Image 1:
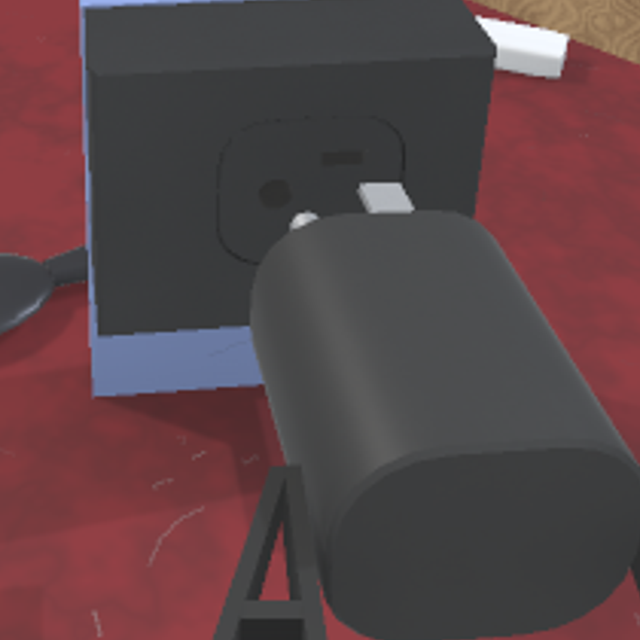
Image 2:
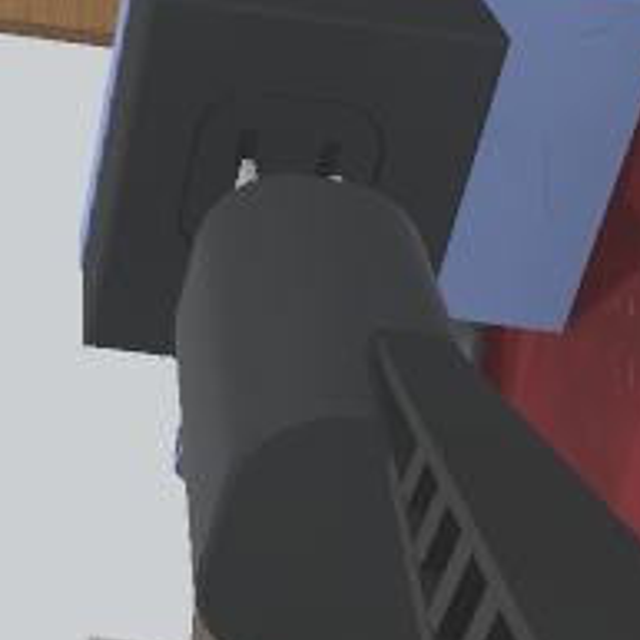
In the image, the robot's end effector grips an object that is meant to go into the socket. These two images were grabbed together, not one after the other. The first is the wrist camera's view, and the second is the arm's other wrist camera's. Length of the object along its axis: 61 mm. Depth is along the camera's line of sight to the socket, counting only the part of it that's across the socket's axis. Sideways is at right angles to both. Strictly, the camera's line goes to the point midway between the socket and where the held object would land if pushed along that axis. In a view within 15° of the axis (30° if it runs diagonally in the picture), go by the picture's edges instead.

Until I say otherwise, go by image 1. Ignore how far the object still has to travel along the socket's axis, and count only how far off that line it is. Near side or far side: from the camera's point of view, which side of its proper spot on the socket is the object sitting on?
Near side
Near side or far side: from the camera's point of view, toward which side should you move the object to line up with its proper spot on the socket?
Far side
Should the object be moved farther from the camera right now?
Yes
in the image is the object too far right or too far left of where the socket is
too far right
